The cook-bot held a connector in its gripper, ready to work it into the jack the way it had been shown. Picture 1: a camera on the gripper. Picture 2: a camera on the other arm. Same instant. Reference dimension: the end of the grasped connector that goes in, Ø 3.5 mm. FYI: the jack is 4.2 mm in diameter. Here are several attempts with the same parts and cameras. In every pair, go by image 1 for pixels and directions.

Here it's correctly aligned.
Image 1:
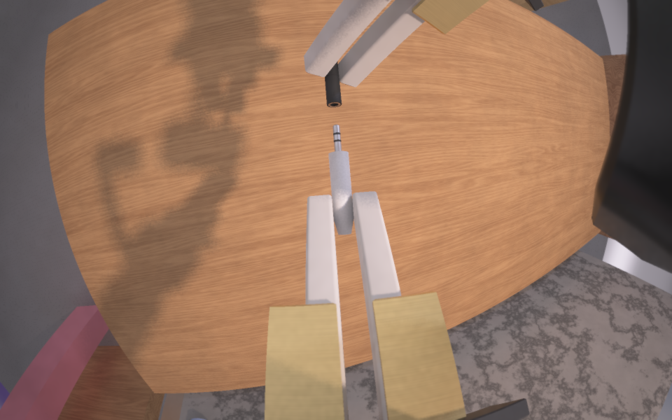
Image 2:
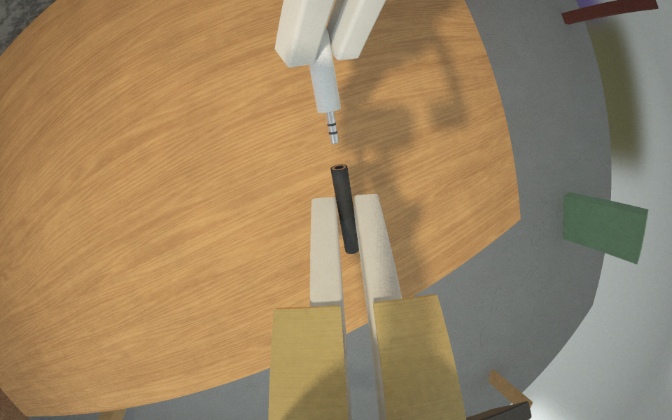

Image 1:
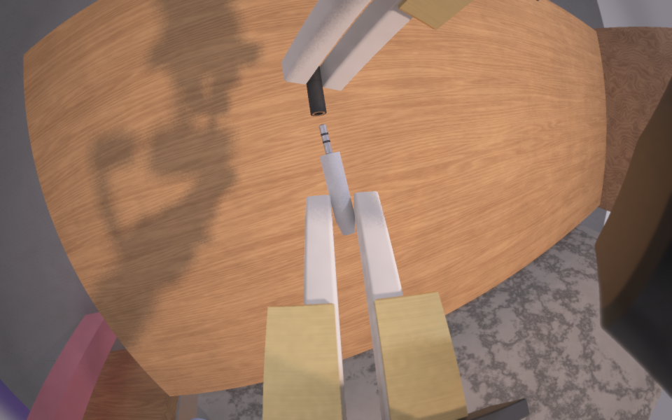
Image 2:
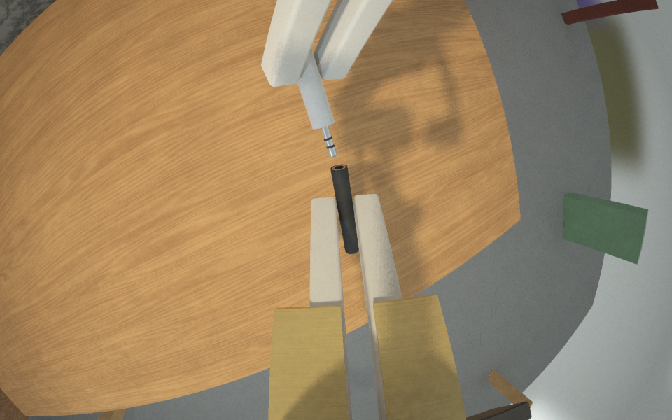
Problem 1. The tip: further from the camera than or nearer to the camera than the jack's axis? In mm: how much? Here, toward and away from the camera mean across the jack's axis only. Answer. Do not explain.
1 mm further

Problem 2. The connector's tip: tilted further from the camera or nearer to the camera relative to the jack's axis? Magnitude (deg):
6 deg nearer

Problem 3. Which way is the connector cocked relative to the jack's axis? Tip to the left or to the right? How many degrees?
5 deg left

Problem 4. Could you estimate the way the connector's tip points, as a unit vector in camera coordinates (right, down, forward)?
[-0.24, -0.96, -0.17]

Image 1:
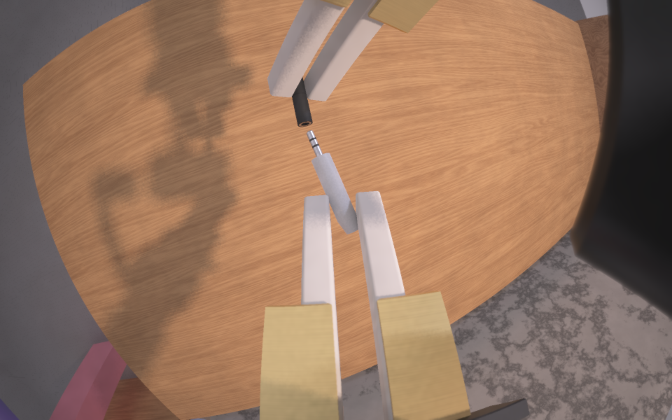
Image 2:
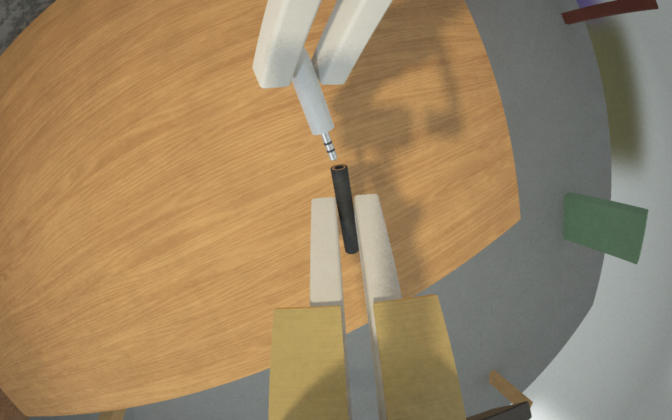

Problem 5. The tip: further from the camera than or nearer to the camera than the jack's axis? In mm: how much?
1 mm further

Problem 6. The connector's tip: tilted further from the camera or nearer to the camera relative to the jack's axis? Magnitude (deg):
1 deg further

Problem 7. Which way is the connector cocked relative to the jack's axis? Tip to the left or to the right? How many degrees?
11 deg left

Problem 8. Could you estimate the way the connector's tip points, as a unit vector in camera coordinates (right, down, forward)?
[-0.40, -0.92, 0.00]

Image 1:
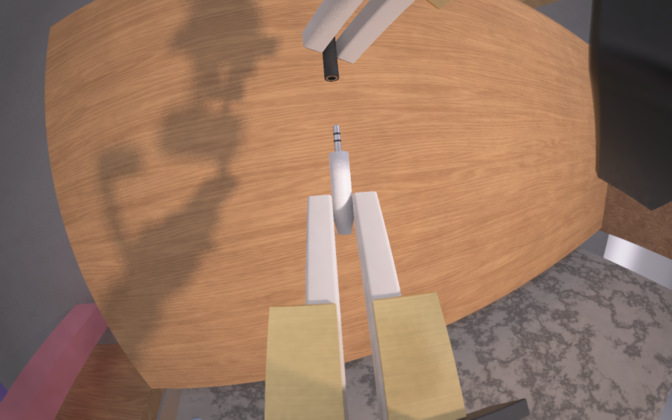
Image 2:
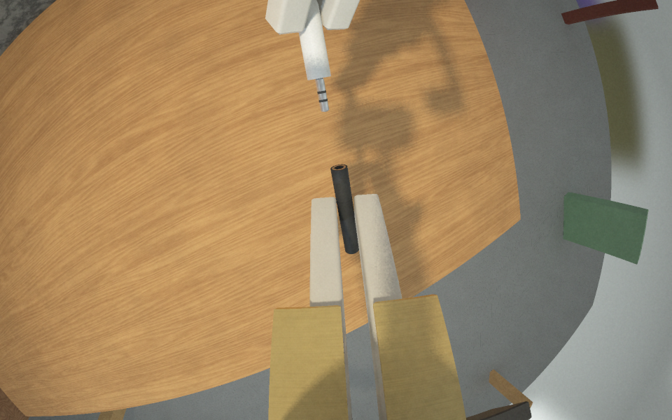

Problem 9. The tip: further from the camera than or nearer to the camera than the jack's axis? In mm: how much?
3 mm further

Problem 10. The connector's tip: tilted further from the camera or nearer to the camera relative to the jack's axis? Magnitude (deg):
0 deg

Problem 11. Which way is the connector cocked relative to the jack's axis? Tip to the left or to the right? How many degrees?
0 deg

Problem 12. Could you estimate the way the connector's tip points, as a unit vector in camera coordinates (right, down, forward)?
[-0.08, -1.00, 0.00]

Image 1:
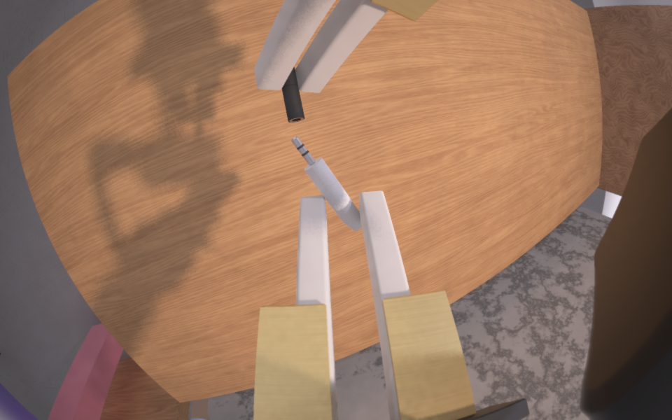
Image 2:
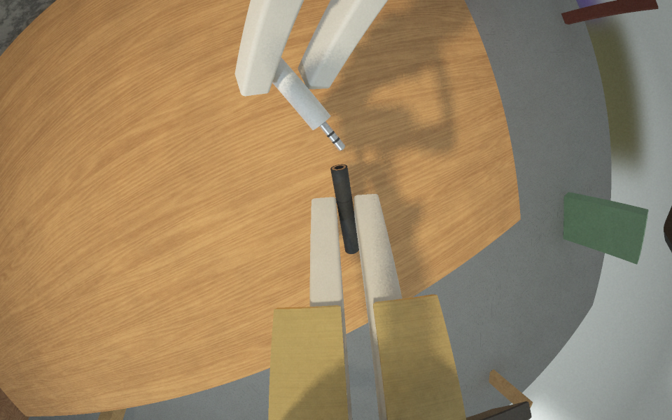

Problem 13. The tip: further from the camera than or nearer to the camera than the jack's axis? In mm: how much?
1 mm nearer

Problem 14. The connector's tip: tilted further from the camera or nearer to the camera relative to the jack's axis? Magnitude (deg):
17 deg nearer

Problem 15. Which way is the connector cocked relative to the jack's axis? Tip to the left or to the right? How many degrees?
24 deg left

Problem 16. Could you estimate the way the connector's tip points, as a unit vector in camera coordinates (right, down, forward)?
[-0.55, -0.74, -0.39]

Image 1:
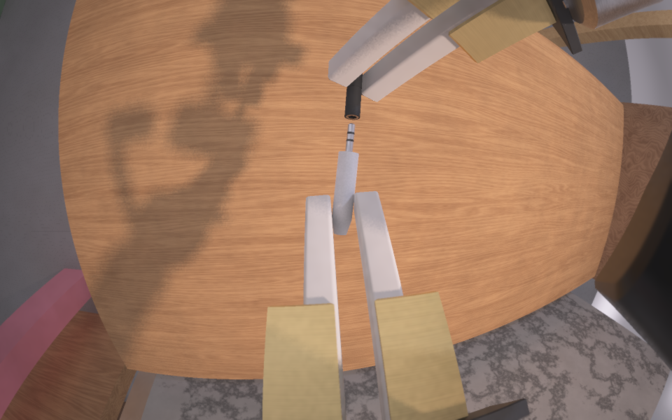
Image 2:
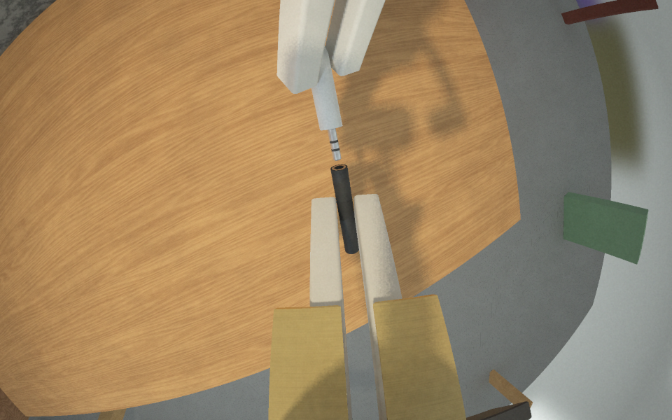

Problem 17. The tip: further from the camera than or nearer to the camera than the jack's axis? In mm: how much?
0 mm

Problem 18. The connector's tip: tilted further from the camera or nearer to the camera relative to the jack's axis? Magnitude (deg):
5 deg nearer

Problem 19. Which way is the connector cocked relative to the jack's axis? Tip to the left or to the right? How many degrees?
2 deg right

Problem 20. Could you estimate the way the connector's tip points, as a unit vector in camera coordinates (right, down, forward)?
[0.11, -0.99, -0.08]
